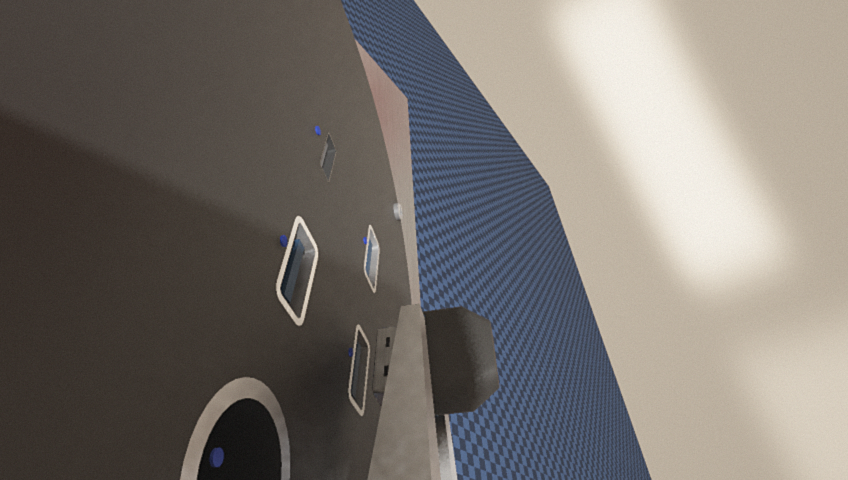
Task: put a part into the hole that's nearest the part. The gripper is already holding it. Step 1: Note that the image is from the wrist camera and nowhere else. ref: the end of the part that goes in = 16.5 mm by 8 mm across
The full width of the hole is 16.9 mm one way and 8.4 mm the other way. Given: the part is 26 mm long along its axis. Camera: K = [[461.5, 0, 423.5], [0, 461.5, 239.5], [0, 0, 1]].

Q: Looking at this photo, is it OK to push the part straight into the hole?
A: Yes. It's lined up and straight, so guide it straight in.
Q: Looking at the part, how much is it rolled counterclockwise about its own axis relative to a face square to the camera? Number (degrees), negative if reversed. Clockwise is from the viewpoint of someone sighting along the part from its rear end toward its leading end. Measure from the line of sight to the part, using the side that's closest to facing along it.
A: -32
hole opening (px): [359, 368]
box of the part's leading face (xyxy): [371, 326, 386, 409]
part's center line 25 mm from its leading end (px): [488, 353]
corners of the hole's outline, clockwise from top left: [358, 327], [368, 346], [362, 412], [349, 394]
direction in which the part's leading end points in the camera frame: [-0.98, 0.16, 0.15]
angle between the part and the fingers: 90 degrees
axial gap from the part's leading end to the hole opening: 4.7 mm
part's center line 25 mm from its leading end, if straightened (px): [488, 354]
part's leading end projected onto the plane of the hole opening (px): [359, 369]
